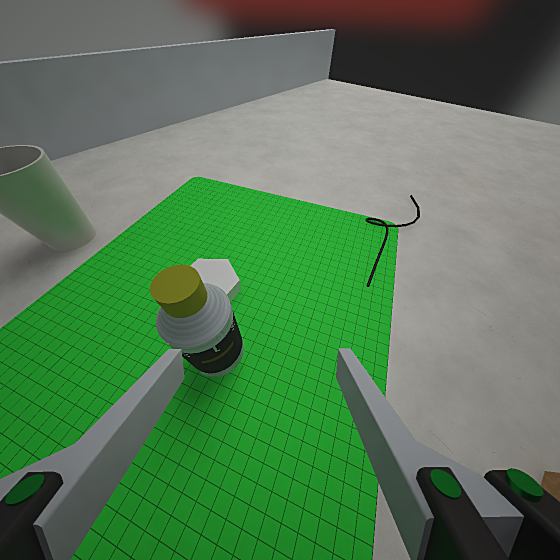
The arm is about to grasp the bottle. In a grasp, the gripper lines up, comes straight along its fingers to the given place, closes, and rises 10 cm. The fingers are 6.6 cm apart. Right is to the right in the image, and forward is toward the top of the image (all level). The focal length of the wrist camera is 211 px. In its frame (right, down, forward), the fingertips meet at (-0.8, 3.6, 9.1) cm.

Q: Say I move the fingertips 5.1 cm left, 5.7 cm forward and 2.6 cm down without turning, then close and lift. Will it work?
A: Yes

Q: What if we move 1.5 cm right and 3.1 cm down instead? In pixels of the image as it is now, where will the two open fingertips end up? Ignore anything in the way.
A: (230, 379) and (350, 379)

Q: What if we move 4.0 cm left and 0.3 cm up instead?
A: (82, 361) and (242, 361)
